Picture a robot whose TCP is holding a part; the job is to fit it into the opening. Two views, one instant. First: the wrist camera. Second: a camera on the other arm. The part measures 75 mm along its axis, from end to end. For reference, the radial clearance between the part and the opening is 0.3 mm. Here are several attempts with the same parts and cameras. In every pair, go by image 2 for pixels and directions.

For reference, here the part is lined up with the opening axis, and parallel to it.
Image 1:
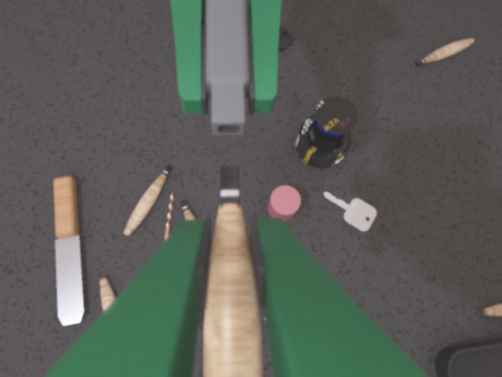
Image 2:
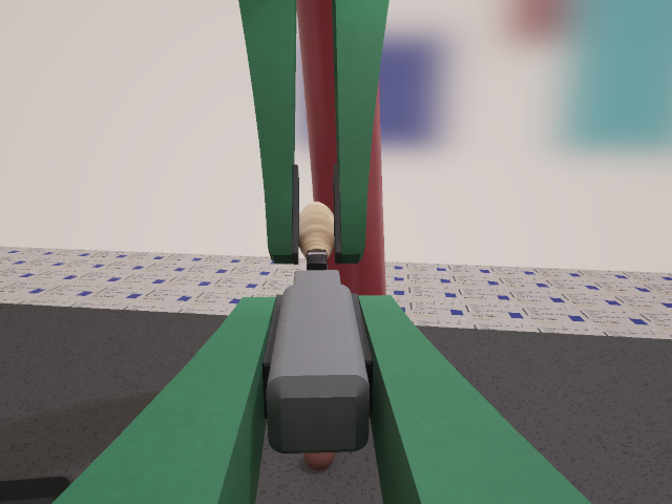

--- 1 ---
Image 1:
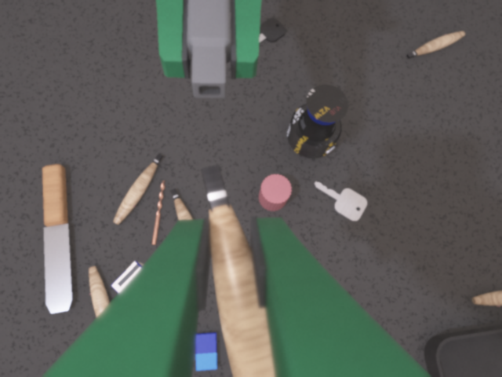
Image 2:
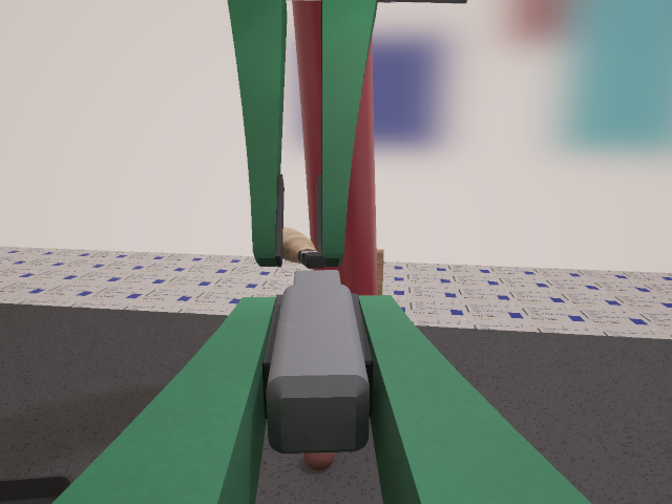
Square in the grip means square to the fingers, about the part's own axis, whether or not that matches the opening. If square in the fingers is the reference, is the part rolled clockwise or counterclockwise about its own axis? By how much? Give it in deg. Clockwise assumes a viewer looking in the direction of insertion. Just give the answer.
Clockwise, 1°
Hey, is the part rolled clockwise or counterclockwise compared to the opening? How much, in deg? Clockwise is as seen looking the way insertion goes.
Counterclockwise, 1°
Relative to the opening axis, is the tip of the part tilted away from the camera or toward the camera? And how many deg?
Toward, 8°
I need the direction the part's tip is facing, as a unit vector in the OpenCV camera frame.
[0.27, 0.13, -0.95]

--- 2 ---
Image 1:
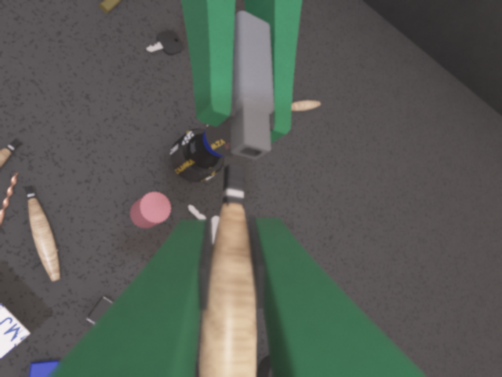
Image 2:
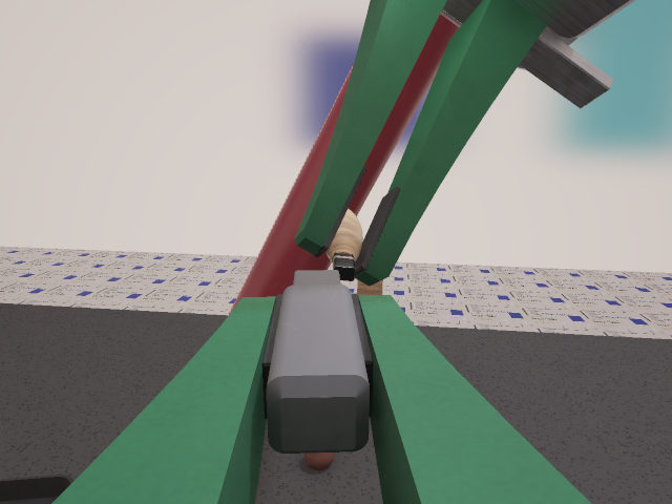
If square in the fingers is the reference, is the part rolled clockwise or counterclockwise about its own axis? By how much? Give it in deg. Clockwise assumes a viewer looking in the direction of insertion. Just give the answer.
Clockwise, 26°
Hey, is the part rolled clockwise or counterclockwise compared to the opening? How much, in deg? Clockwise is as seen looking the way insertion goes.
Counterclockwise, 6°
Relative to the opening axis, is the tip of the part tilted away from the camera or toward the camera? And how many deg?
Toward, 1°
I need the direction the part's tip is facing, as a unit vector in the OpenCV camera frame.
[0.01, 0.26, -0.96]

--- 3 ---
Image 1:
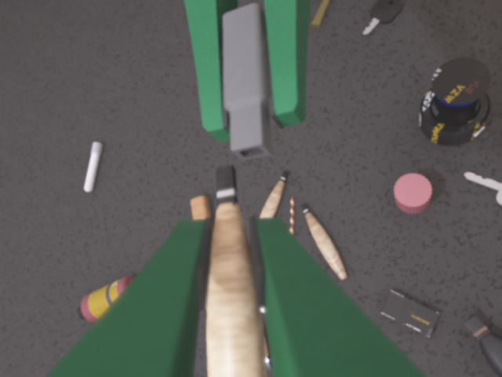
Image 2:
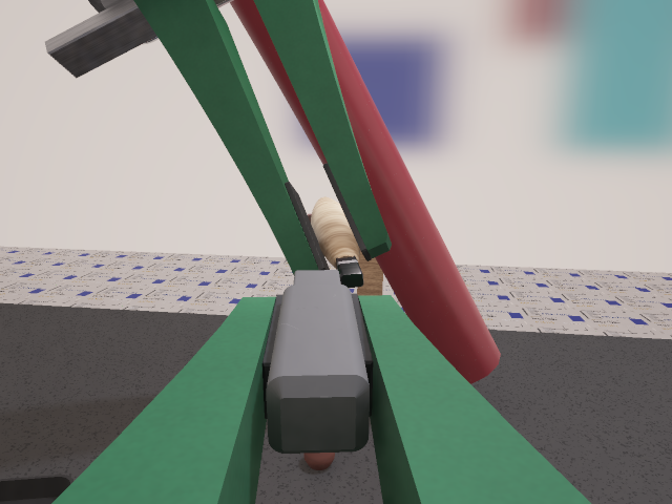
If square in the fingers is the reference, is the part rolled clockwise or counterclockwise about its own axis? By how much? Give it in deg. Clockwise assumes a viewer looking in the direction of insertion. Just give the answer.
Counterclockwise, 20°
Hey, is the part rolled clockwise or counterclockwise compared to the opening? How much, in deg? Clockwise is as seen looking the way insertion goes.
Clockwise, 5°
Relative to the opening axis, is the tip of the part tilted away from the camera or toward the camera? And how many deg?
Away, 3°
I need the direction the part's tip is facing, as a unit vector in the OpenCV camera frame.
[0.10, 0.31, -0.94]
